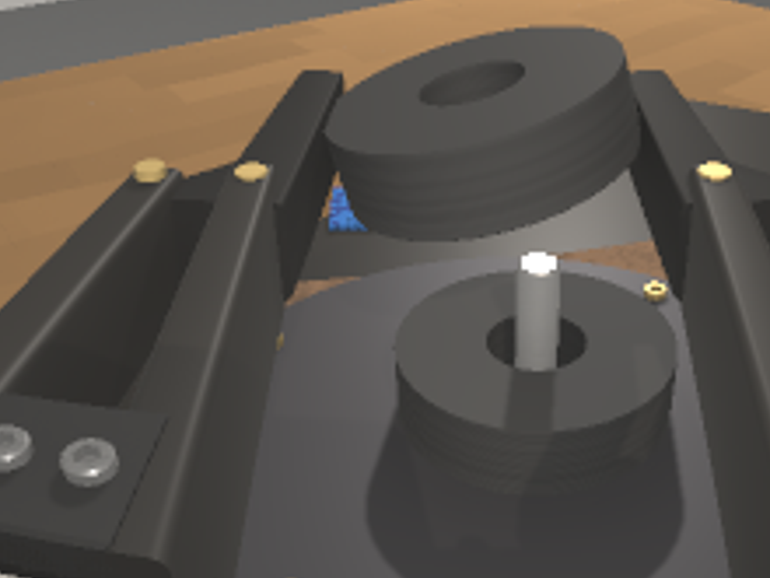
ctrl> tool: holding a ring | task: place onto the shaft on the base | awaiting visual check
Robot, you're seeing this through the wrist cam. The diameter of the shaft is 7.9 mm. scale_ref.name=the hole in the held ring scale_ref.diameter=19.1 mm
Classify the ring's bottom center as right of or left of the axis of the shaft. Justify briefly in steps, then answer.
Bottom at (493, 162), shaft at (539, 262)
Gap along the axis ≈ 17.8 mm
Pushed straight on, it lands at (493, 249)
Its miss has a component of 45.9 px left
Scale that way ≈ 5.48 px/mm
Offset = 45.9 / 5.48 = 8.4 mm
Answer: Left

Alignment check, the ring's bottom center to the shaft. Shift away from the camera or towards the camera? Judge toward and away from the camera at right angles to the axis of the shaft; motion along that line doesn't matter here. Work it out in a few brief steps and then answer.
Bottom at (493, 162), shaft at (539, 262)
Gap along the axis ≈ 17.8 mm
Pushed straight on, it lands at (493, 249)
Its miss has a component of 12.8 px away from the camera
Scale that way ≈ 2.7 px/mm
Offset = 12.8 / 2.7 = 4.7 mm
Answer: Towards

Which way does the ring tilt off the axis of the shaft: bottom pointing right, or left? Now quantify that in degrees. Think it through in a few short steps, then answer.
Bottom at (493, 162)
10 mm back along its center line: (479, 111)
If it were straight, that would be at (494, 109)
The difference has a component of 14.1 px left
At about 5.75 px/mm, that's 14.1 / 5.75 = 2.5 mm
Its tail end leans asin(2.5 / 10) = 14° that way, so its bottom points right
Answer: 14° right

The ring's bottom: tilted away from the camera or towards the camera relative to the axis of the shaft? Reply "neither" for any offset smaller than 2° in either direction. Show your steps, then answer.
Bottom at (493, 162)
10 mm back along its center line: (479, 111)
If it were straight, that would be at (494, 109)
The difference has a component of 0.5 px towards the camera
At about 2.06 px/mm, that's 0.5 / 2.06 = 0.2 mm
Its tail end leans asin(0.2 / 10) = 1° that way, so its bottom points away from the camera
Answer: neither
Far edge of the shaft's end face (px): (538, 254)
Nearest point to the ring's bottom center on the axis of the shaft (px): (541, 174)
